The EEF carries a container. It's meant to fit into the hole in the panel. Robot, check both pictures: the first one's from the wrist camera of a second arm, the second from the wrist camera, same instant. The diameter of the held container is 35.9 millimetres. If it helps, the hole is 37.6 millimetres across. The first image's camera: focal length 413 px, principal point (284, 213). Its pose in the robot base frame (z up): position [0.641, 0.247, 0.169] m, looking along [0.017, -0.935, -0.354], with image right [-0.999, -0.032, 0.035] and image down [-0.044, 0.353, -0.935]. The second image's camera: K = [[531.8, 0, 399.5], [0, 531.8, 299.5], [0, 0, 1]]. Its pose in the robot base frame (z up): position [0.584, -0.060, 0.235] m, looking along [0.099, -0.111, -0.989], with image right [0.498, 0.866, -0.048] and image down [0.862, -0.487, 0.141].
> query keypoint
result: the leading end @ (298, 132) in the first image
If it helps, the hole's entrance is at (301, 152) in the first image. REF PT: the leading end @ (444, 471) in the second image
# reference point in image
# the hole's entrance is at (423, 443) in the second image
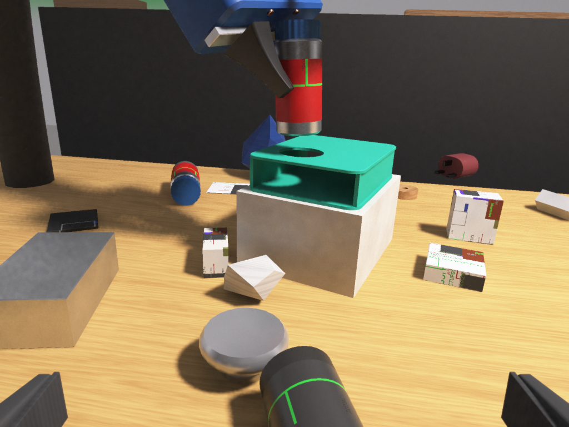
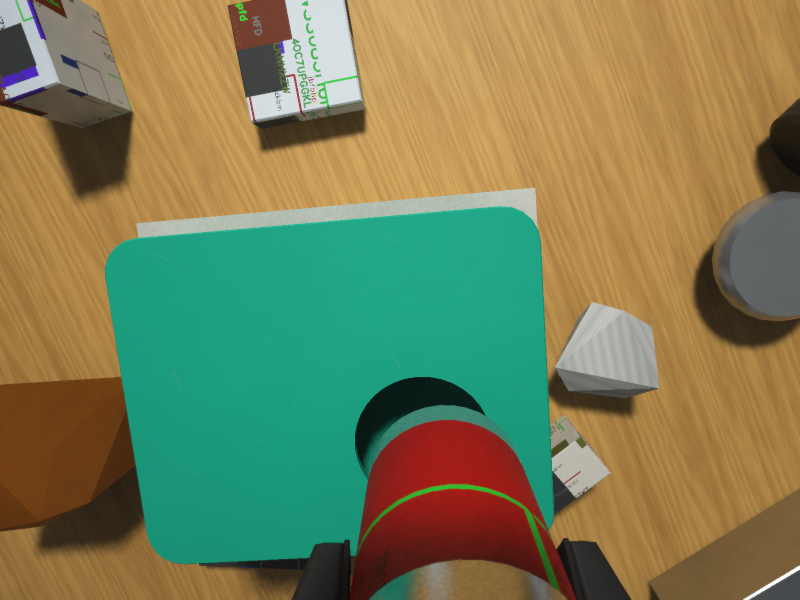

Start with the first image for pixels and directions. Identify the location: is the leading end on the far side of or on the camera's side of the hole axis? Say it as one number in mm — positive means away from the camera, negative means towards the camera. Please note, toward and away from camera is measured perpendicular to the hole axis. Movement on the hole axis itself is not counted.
-4.6

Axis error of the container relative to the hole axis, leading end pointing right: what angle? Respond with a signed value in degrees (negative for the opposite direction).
3

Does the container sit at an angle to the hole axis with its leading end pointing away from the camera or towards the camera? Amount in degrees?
0°
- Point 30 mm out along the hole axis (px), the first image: (303, 115)
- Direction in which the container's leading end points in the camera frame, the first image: [0.02, 0.94, 0.35]
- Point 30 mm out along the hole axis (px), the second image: (422, 499)
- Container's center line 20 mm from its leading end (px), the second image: (450, 521)
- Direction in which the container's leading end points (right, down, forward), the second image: [0.02, -0.19, 0.98]
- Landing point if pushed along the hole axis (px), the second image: (442, 443)
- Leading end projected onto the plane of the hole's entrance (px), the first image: (298, 153)

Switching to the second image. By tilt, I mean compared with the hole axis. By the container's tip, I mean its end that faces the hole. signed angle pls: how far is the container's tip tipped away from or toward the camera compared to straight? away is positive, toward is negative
-3°

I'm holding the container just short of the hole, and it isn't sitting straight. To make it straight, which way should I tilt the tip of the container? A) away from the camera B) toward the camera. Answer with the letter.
A

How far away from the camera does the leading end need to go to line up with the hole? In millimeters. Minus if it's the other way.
-0.2

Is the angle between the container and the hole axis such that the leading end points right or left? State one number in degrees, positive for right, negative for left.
-1

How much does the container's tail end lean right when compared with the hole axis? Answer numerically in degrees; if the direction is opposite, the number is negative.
1
